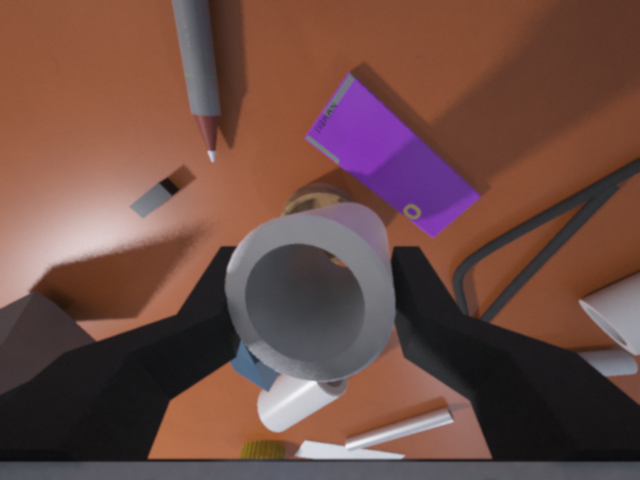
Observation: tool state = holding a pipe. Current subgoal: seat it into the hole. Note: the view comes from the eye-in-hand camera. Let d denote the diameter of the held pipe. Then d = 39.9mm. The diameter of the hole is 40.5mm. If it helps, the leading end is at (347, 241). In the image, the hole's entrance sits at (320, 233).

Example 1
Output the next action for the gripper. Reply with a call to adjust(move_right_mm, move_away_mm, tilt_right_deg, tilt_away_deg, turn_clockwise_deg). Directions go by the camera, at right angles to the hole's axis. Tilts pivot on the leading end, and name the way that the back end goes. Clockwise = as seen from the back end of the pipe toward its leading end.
adjust(-14.2, -0.2, 11, 23, 0)
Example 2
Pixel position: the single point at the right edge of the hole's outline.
(356, 229)
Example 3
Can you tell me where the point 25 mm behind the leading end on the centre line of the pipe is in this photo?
(339, 252)
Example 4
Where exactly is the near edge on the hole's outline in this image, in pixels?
(316, 199)
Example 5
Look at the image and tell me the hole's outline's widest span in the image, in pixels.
73
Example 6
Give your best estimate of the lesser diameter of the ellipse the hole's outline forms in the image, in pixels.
63
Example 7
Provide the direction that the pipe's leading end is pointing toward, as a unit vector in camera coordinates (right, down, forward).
[0.24, -0.18, 0.96]
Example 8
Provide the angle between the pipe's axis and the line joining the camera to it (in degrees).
13
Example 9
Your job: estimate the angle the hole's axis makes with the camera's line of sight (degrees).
31
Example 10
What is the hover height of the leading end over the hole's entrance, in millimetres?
10.3
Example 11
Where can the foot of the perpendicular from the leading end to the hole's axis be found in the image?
(320, 243)
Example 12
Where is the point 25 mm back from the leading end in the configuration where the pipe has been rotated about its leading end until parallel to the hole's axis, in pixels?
(353, 272)
